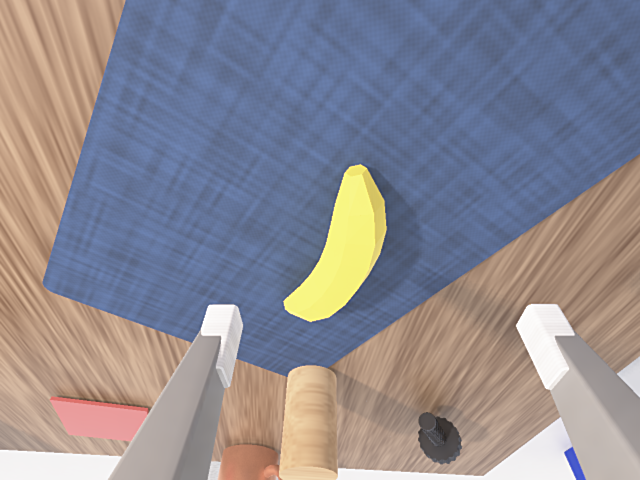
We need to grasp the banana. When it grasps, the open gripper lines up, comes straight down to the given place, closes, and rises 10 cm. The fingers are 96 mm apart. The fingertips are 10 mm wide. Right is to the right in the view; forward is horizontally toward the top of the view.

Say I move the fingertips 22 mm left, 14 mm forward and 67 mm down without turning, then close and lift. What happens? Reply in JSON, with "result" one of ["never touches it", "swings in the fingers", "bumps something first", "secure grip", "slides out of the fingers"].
{"result": "slides out of the fingers"}
